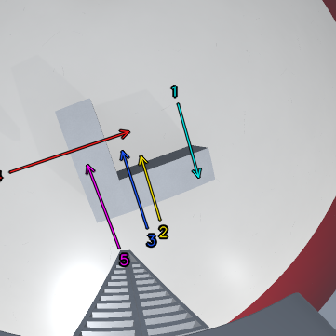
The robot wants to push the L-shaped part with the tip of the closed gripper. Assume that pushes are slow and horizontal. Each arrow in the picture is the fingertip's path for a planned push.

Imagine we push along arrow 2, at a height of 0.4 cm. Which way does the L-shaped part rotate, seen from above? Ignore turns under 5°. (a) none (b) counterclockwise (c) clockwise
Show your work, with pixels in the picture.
The push goes from [159, 219] to [141, 156].
In the picture, it goes mostly up.
The center of mass is at [127, 167].
The push's line passes right of the center of mass.
Pushing up, right of the center of mass, turns it counterclockwise.
Answer: b
